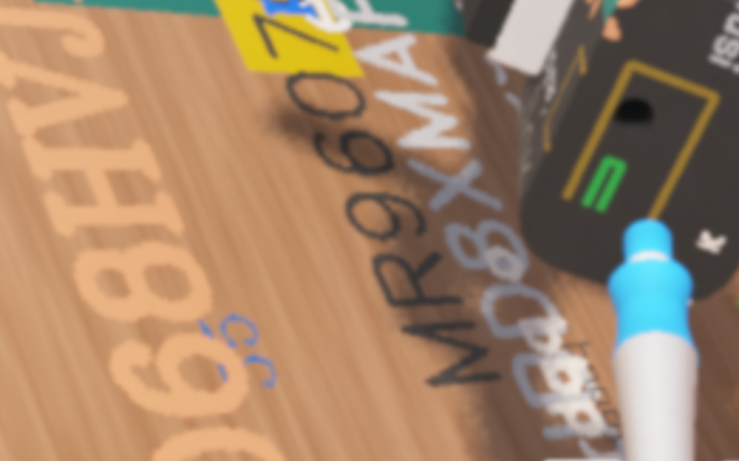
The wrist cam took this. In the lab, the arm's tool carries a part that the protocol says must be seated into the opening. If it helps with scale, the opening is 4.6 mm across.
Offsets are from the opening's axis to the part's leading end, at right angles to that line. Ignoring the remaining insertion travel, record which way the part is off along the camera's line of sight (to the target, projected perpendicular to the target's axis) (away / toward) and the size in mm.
Toward, 3.3 mm

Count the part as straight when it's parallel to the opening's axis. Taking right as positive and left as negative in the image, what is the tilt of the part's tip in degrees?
1.8°

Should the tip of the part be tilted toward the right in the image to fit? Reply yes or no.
no

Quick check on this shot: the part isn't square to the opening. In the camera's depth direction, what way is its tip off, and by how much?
Toward the camera, 10.0°
